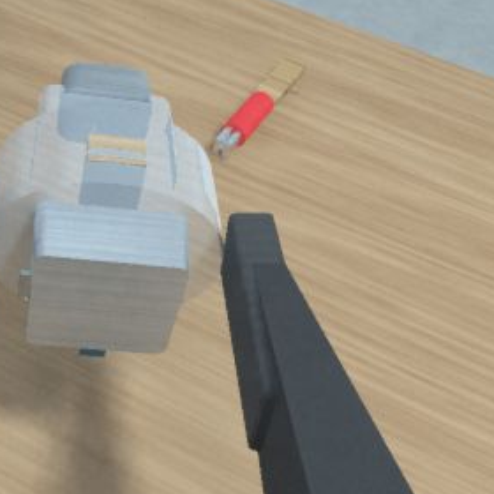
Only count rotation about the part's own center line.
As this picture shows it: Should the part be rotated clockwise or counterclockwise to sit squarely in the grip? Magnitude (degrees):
Counterclockwise, 8 deg
